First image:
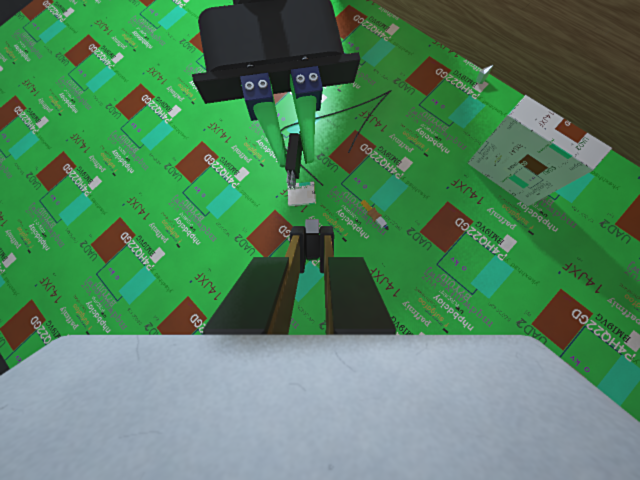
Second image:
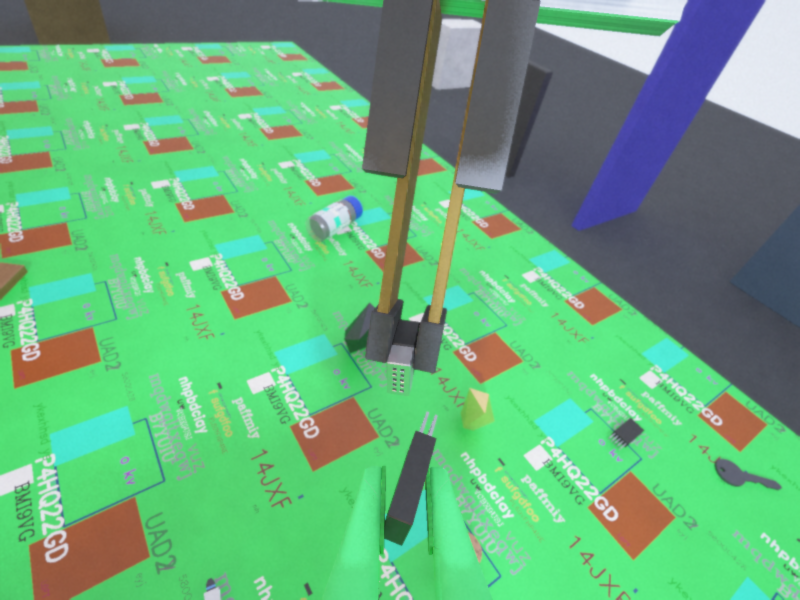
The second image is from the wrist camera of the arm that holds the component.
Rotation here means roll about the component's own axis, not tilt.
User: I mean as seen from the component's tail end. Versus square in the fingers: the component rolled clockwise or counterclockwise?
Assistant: clockwise
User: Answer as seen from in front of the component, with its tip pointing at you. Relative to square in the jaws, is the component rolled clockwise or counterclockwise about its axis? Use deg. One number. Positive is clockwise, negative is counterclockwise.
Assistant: -9.7
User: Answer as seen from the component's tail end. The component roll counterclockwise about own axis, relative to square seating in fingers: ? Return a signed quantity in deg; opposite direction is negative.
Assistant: -9.7
